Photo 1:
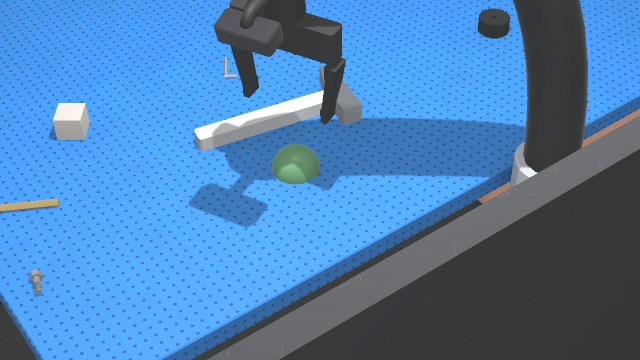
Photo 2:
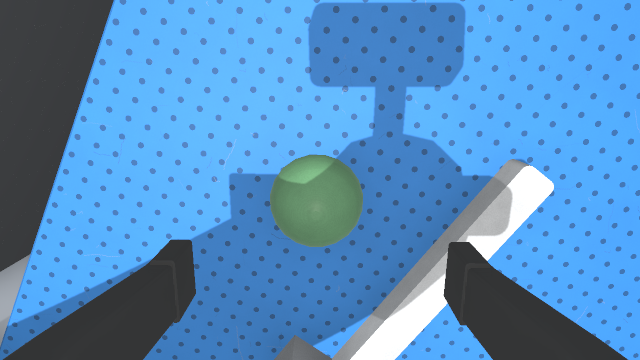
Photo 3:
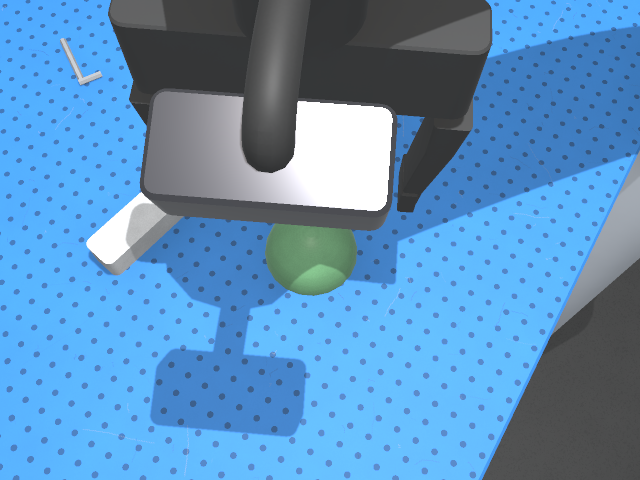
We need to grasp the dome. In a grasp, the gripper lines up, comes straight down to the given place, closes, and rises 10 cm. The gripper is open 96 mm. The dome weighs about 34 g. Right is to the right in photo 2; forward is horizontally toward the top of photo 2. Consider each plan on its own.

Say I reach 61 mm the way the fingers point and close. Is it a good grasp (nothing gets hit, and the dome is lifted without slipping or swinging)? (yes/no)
no

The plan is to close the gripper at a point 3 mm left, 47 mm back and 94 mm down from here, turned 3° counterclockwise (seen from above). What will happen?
The fingers miss it, and close on air.
